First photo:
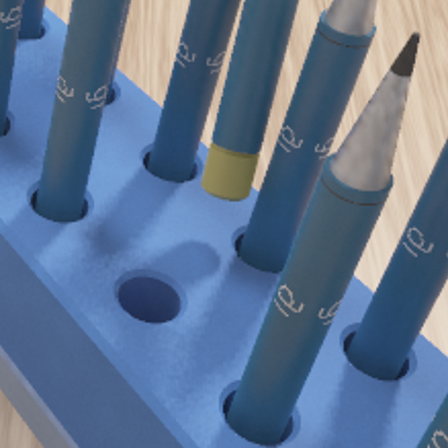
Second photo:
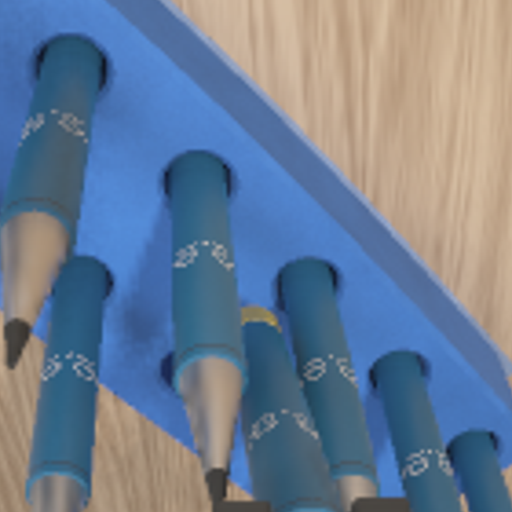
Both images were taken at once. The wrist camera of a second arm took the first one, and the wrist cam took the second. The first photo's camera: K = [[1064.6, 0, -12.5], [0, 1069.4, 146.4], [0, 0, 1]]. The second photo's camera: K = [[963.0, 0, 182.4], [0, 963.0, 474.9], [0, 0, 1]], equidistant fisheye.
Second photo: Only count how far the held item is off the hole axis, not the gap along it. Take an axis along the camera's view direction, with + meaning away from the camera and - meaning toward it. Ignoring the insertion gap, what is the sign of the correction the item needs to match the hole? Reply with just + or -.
+
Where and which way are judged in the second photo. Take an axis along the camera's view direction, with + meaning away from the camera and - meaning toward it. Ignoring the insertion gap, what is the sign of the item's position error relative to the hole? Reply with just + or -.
-
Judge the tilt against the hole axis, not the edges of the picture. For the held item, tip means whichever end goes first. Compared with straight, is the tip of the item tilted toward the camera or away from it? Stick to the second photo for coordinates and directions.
The tip is tilted 20° away from the camera.
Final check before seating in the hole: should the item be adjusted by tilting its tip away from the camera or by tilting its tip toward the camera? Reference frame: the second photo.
It should be adjusted by tilting its tip 20° toward the camera.
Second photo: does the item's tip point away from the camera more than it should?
yes
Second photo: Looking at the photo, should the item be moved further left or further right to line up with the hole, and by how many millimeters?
Further left, 13.1 mm
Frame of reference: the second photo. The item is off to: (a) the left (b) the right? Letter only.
b
